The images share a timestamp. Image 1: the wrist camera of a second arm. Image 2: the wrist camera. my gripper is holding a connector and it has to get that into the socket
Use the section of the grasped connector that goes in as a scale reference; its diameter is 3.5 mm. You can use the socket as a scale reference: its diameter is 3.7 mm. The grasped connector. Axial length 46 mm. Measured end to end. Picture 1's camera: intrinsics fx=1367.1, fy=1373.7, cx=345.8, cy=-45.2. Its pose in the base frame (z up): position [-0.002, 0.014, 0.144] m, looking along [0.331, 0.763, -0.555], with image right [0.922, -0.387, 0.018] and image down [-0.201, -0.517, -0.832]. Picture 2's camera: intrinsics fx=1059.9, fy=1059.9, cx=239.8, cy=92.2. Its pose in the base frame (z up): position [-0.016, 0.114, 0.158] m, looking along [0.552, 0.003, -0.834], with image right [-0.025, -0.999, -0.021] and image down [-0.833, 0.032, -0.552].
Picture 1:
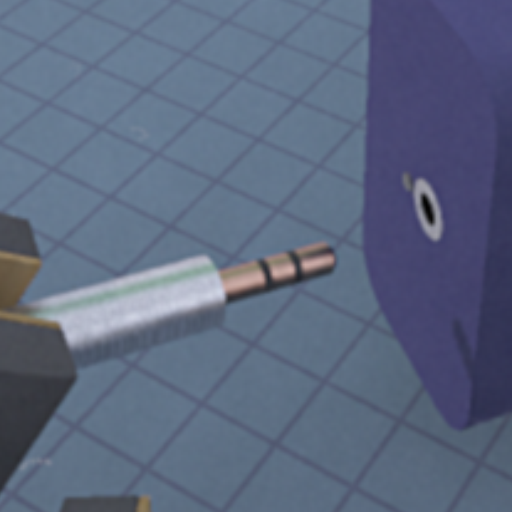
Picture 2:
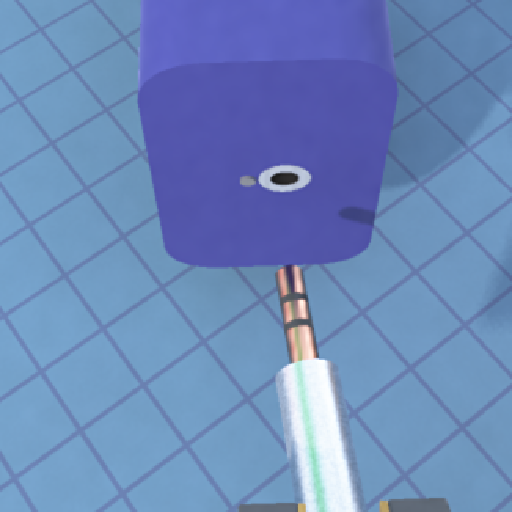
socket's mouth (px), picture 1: (428, 209)
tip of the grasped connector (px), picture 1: (330, 256)
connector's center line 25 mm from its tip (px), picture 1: (107, 320)
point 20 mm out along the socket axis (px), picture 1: (253, 260)
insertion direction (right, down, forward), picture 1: [0.92, -0.20, 0.33]
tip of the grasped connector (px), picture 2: (288, 270)
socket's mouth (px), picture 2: (284, 178)
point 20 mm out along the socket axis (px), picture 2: (292, 328)
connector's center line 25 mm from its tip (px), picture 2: (323, 468)
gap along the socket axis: 11 mm
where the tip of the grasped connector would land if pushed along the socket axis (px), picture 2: (283, 189)
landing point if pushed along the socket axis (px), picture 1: (426, 228)

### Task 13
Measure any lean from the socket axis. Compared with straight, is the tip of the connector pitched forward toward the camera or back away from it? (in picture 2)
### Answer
The tip is pitched back away from the camera.

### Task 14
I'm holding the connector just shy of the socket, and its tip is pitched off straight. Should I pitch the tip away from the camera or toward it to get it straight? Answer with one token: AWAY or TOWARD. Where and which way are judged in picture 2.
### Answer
TOWARD

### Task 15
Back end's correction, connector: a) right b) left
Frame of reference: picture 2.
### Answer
b

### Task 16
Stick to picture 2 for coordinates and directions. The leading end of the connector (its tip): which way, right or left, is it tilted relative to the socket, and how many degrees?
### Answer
Left, 6°

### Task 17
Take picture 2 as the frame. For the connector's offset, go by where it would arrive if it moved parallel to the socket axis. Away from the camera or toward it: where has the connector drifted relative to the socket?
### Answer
Away from it

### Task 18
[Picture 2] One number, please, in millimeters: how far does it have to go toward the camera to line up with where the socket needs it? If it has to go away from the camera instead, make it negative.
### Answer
+3 mm

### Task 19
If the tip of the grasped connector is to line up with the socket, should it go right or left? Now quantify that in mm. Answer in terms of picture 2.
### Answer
0 mm
